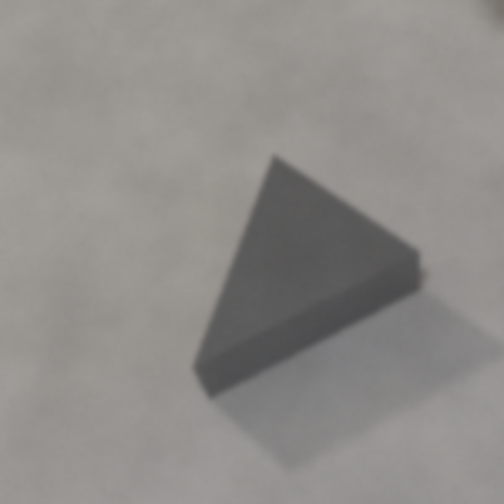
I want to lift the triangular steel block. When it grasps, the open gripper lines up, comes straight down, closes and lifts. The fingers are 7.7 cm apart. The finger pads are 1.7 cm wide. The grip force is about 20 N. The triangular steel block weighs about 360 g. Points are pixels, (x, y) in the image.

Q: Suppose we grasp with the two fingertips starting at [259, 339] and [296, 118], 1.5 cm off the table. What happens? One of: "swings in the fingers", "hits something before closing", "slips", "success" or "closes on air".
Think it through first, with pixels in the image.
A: Way in: a finger hits the triangular steel block at [219, 325].
Answer: hits something before closing
